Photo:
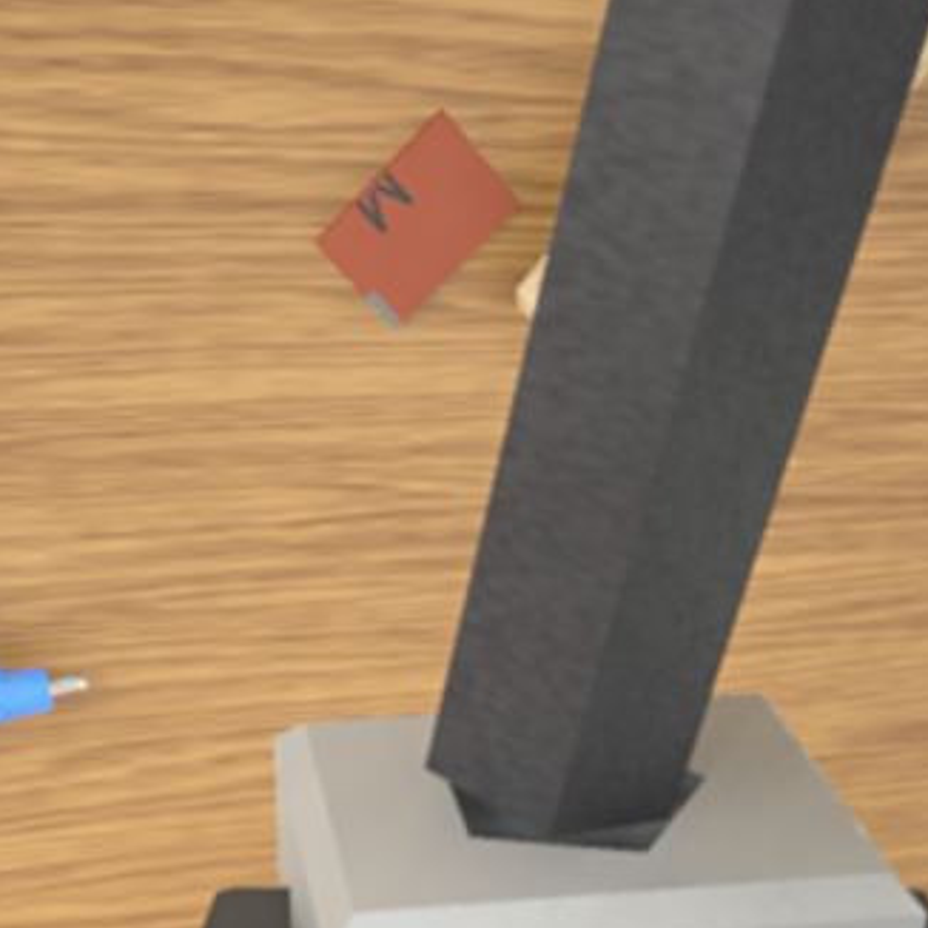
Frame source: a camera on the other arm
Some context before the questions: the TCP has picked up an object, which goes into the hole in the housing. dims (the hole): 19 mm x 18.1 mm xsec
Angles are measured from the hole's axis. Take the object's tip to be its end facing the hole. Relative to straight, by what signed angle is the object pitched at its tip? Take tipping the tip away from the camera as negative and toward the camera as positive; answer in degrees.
+3°
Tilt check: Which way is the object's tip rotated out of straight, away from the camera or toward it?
The tip is rotated 3° toward the camera.
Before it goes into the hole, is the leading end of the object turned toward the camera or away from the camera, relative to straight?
toward
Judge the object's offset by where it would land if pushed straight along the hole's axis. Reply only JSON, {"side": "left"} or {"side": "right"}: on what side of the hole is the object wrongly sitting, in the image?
{"side": "left"}
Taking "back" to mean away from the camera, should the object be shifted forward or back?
back
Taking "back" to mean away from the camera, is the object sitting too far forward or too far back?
too far forward
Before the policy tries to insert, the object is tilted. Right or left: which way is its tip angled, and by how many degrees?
Left, 11 degrees
